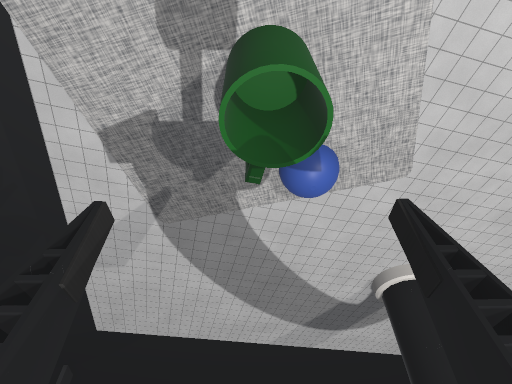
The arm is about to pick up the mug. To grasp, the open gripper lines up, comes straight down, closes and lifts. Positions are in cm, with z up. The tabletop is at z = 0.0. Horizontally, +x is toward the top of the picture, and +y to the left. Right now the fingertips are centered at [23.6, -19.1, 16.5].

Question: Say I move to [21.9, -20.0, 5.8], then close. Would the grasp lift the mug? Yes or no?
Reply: Yes
